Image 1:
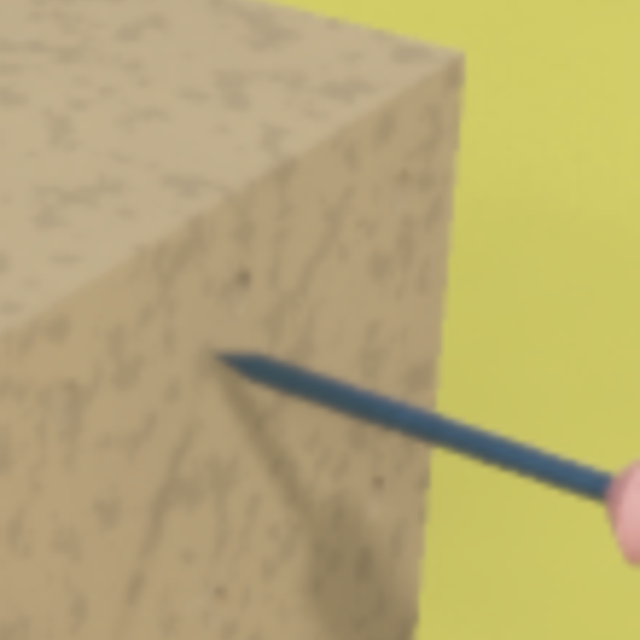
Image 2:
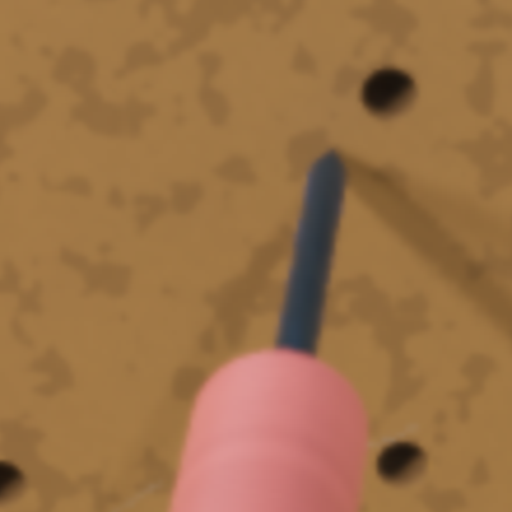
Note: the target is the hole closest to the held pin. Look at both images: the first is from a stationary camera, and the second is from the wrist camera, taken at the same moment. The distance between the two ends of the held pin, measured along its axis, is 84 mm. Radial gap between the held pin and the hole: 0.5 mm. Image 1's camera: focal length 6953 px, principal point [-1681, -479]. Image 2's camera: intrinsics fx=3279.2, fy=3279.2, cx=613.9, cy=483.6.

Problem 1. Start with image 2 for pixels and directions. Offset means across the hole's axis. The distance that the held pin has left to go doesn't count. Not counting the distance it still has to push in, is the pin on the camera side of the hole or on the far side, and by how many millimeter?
On the far side, 3 mm.
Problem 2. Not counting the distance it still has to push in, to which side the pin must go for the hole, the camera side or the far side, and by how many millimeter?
To the camera side, 3 mm.
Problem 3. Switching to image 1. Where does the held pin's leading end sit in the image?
[214, 353]
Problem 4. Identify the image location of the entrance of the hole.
[239, 294]
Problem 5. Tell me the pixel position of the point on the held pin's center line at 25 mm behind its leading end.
[558, 472]
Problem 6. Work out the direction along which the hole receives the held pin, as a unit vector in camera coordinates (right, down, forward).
[-0.74, -0.19, 0.65]
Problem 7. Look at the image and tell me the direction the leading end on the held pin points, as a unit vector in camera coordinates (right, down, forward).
[-0.67, -0.21, 0.71]
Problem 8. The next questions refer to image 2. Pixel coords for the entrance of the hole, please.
[389, 94]
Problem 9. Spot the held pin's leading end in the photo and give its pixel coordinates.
[332, 151]
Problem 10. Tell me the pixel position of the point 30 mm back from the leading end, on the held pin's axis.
[283, 414]
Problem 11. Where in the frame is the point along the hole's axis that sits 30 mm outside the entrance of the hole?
[414, 347]
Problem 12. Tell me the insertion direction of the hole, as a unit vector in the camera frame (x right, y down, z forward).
[-0.10, -0.49, 0.87]
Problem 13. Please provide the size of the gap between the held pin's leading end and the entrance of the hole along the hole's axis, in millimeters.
0 mm
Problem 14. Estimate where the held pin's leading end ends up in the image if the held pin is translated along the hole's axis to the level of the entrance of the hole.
[332, 150]
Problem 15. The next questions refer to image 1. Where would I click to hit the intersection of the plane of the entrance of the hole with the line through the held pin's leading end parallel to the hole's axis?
[212, 352]
